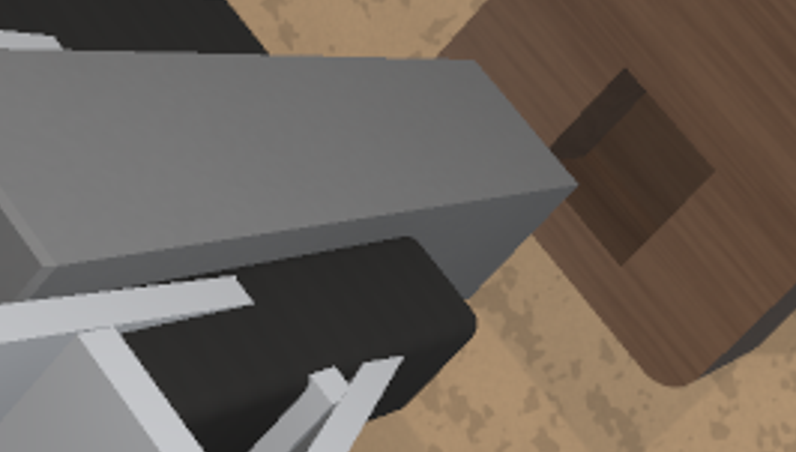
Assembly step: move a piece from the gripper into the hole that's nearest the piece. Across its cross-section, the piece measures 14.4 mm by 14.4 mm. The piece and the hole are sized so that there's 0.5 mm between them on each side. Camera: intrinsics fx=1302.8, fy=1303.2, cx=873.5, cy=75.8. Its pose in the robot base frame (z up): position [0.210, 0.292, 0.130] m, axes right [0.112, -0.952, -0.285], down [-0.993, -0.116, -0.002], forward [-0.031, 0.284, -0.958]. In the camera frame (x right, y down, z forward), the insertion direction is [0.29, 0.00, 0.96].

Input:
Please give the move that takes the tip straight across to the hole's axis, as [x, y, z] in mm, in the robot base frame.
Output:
[-1.2, 1.8, 0.0]
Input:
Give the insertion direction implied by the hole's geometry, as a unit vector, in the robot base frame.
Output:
[0.00, 0.00, -1.00]
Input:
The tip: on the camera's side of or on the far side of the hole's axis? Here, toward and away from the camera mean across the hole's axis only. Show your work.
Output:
Tip at (474, 178), hole at (622, 166)
Gap along the axis ≈ 30.7 mm
Pushed straight in, it lands at (639, 158)
Its miss has a component of 17.3 px towards the camera
Scale that way ≈ 8.38 px/mm
Offset = 17.3 / 8.38 = 2.1 mm
So: camera's side
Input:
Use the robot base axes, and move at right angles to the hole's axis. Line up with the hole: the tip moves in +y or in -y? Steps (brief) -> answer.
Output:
Move down in the image ≈ 0.7 mm, along [-0.97, -0.25, 0.00]
Move away from the camera ≈ 2.1 mm, along [-0.25, 0.97, 0.00]
y: 0.7 × -0.25 + 2.1 × 0.97 = 1.9 mm
So: +y
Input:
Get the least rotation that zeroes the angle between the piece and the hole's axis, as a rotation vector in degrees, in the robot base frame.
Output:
[0, 0, 0]
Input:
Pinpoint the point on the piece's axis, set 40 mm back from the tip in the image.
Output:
(58, 232)
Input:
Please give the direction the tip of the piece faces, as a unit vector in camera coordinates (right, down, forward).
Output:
[0.28, 0.00, 0.96]
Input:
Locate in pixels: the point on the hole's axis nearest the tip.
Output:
(454, 190)
